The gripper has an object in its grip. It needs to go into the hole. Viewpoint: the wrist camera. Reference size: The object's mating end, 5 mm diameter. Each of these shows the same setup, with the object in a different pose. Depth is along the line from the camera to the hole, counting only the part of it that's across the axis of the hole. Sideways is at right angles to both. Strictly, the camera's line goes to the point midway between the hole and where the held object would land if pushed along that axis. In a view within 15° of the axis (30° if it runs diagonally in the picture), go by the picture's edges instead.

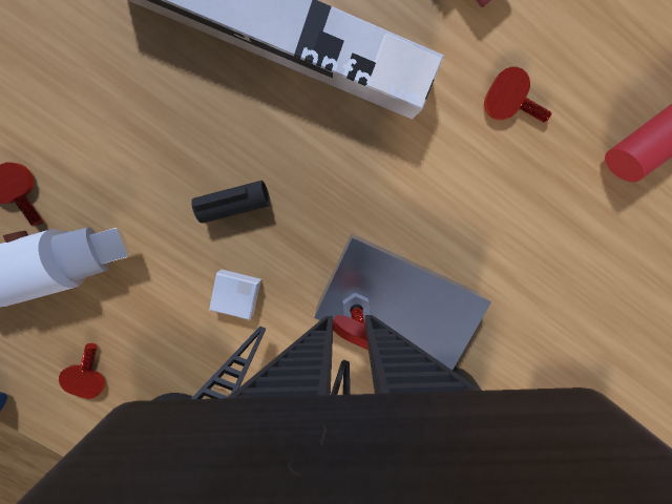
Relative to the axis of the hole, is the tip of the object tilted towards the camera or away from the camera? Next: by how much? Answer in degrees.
0 deg
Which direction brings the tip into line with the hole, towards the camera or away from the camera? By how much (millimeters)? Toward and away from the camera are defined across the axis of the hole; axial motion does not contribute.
0.0 mm
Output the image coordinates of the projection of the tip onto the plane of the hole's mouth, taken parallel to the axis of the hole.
(356, 310)
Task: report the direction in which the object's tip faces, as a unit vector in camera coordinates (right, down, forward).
[0.00, -0.19, 0.98]

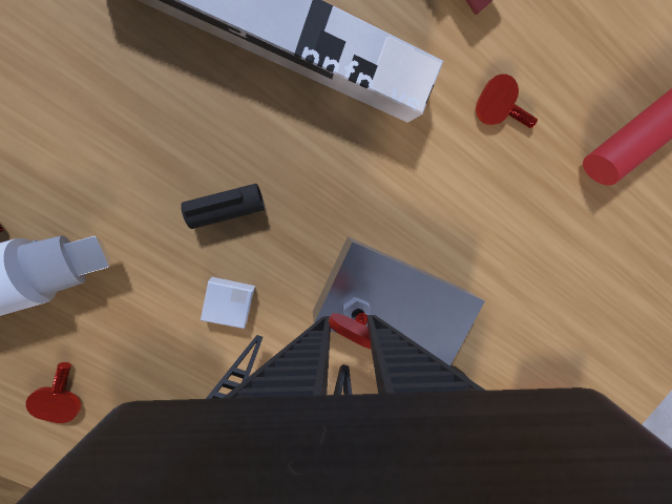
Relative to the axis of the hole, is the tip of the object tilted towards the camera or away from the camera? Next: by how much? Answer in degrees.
15 deg away
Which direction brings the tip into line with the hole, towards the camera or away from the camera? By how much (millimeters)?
1.1 mm towards
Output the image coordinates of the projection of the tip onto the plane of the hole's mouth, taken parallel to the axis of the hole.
(361, 316)
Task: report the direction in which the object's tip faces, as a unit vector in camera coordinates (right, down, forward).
[0.17, -0.04, 0.98]

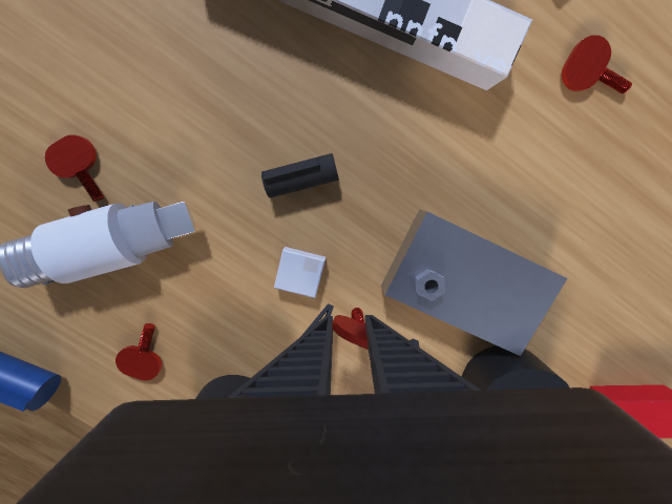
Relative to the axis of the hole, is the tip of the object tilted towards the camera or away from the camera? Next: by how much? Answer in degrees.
0 deg
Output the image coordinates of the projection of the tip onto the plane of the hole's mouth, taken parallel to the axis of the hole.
(356, 312)
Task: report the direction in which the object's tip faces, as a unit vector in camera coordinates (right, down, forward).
[0.00, -0.19, 0.98]

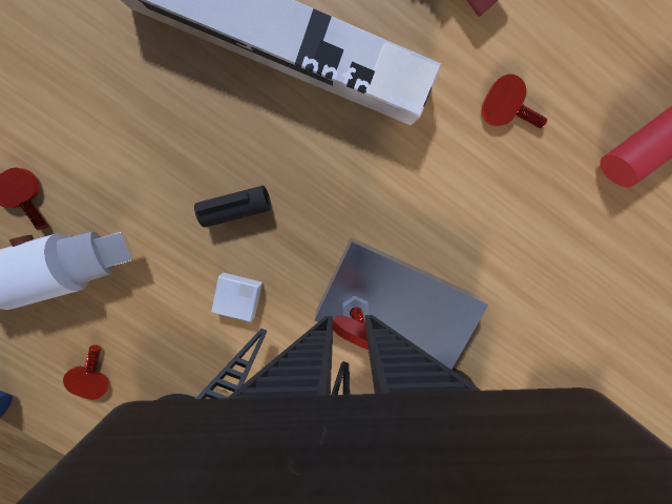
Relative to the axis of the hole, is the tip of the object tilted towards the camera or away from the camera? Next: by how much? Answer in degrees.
0 deg
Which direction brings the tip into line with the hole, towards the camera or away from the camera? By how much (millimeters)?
2.1 mm away
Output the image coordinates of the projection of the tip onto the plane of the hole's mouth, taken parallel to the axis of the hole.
(356, 308)
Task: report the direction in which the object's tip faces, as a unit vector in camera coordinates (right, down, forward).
[0.00, -0.19, 0.98]

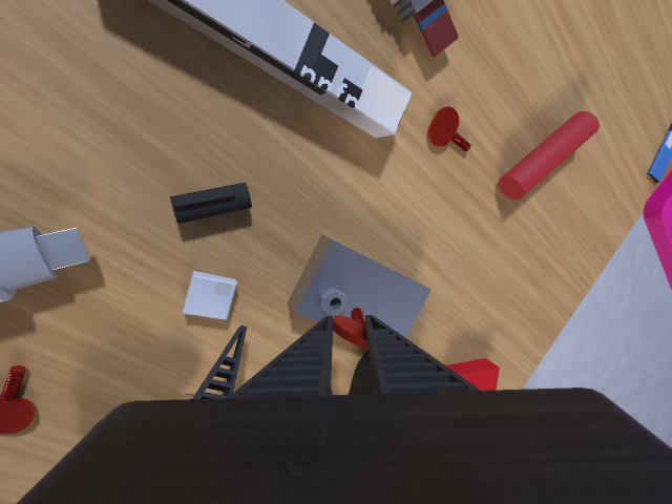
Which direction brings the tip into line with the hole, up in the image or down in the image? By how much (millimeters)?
4.5 mm down
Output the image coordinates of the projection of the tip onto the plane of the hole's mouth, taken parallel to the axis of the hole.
(336, 294)
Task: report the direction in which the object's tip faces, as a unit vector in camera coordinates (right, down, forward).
[0.00, -0.19, 0.98]

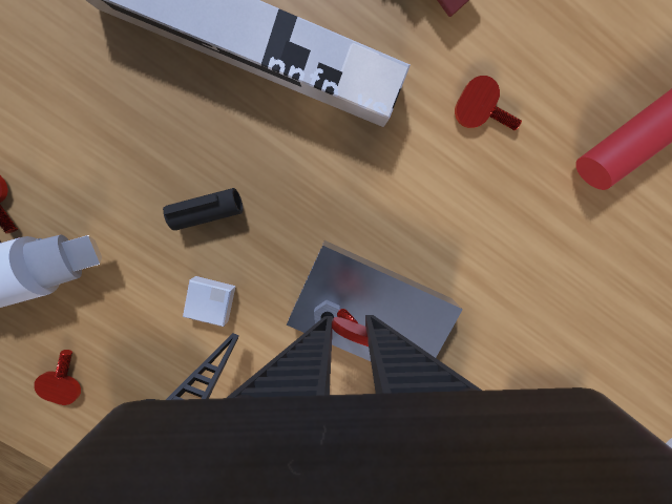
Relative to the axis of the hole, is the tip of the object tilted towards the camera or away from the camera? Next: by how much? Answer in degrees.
1 deg away
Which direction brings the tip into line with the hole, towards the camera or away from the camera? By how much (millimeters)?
3.2 mm away
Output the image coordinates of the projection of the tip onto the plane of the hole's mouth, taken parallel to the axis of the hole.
(342, 311)
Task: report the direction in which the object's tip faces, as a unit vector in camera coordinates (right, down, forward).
[-0.28, -0.17, 0.95]

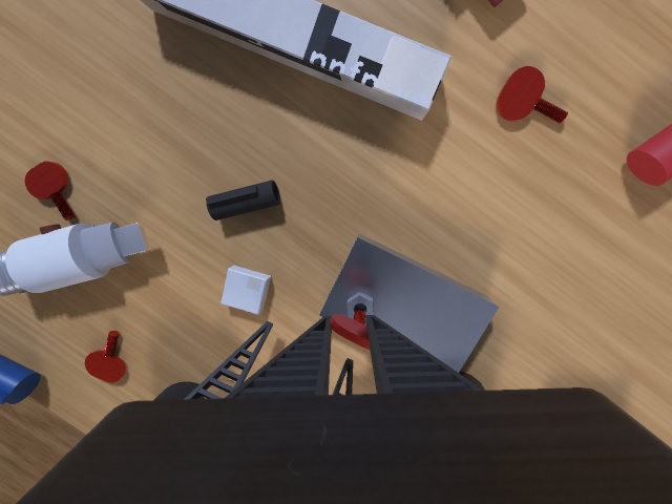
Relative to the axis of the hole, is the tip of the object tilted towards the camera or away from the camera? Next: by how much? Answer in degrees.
4 deg away
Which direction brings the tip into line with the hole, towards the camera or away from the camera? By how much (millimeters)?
1.1 mm towards
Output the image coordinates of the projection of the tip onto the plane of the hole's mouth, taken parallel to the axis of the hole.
(360, 312)
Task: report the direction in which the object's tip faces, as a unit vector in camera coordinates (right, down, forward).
[0.09, -0.11, 0.99]

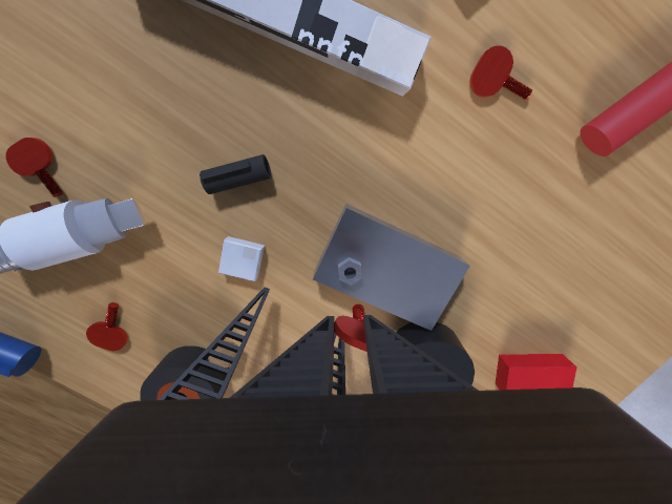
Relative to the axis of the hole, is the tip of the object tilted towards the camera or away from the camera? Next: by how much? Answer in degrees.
1 deg towards
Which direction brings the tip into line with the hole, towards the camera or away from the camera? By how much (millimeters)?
7.2 mm towards
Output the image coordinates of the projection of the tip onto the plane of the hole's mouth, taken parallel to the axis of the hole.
(355, 286)
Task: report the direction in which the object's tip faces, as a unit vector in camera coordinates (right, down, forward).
[-0.01, -0.31, 0.95]
